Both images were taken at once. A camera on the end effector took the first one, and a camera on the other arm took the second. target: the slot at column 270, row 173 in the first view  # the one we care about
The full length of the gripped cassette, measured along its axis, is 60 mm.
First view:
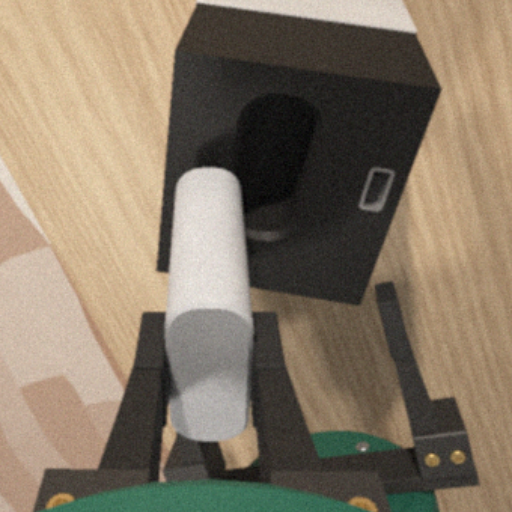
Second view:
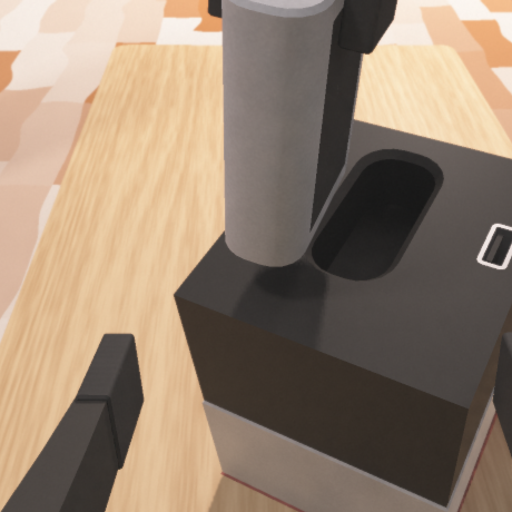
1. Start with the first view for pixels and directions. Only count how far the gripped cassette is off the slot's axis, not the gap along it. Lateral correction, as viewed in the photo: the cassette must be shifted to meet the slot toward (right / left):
Right
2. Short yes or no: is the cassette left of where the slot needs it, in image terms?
Yes
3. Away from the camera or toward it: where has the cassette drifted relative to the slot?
Away from it
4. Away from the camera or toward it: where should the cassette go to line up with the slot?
Toward it
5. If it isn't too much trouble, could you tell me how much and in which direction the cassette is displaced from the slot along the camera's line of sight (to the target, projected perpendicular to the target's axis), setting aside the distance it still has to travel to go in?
16.4 mm away from the camera
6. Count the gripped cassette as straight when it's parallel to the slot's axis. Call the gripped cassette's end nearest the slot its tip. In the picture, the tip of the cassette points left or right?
left
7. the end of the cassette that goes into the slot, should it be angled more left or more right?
right
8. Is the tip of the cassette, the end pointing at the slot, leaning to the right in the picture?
No
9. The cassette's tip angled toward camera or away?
away
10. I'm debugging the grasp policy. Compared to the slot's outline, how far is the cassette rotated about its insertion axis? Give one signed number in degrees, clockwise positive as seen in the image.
-7.2°
